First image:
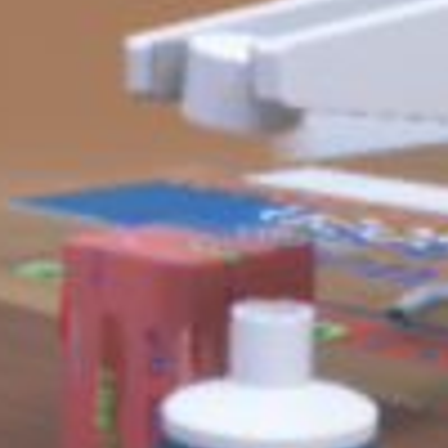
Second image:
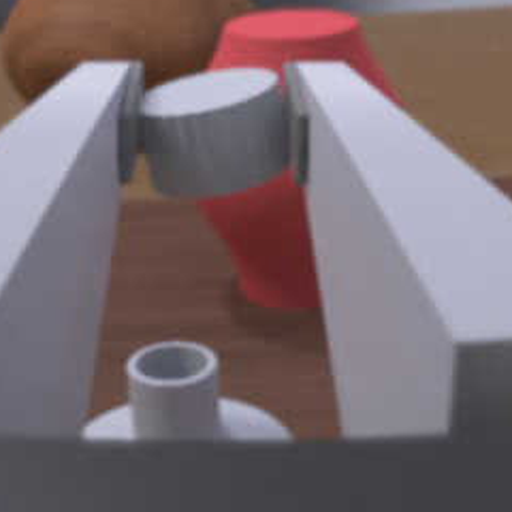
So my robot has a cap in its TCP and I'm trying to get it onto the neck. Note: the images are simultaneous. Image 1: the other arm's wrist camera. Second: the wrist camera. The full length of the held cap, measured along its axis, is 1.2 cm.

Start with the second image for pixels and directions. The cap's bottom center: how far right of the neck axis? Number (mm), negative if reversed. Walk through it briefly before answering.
Bottom at (222, 170), neck at (172, 362)
Gap along the axis ≈ 31.2 mm
Pushed straight on, it lands at (233, 364)
Its miss has a component of 61.1 px right
Scale that way ≈ 6.7 px/mm
Offset = 61.1 / 6.7 = 9.1 mm
=> +9.1
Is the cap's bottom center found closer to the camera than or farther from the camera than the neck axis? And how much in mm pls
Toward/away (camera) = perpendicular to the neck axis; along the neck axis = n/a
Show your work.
The second image: bottom at (222, 170), neck at (172, 362)
The first image: bottom at (242, 118), neck at (272, 309)
Let g be the gap along the axis, d the offset away from the second image's camera, and s the offset to the right in the second image
s ≈ 9.1 mm
In the second image it looks 26.4 mm out along the axis: 0.88 g + 0.48 d - 0.01 s = 26.4
In the first image it looks 32.0 mm out along the axis: 0.98 g - 0.16 d + 0.14 s = 32.0
Solving: g = 31.1 mm, d = -1.8 mm
=> Closer, 1.8 mm
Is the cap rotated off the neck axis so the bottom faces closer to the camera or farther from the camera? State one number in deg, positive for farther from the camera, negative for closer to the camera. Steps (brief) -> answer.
Bottom at (222, 170)
10 mm back along its center line: (208, 103)
If it were straight, that would be at (219, 102)
The difference has a component of 0.3 px farther from the camera
At about 2.0 px/mm, that's 0.3 / 2.0 = 0.2 mm
Its tail end leans asin(0.2 / 10) = 1° that way, so its bottom points closer to the camera
=> -1
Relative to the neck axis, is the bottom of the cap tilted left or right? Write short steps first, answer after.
Bottom at (222, 170)
10 mm back along its center line: (208, 103)
If it were straight, that would be at (219, 102)
The difference has a component of 10.9 px left
At about 7.24 px/mm, that's 10.9 / 7.24 = 1.5 mm
Its tail end leans asin(1.5 / 10) = 9° that way, so its bottom points right
=> Right
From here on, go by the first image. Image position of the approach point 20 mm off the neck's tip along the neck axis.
(275, 191)
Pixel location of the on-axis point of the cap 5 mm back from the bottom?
(245, 88)
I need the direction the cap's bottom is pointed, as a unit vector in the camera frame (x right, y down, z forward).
[-0.12, 0.93, 0.34]
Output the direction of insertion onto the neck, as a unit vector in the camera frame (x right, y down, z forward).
[-0.02, 0.97, 0.24]
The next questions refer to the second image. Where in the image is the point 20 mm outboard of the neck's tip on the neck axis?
(163, 243)
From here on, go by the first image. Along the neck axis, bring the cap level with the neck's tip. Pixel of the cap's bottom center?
(238, 300)
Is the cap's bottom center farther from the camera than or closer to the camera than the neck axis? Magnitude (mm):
Farther, 7.2 mm
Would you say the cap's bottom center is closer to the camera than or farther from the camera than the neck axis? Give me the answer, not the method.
Farther
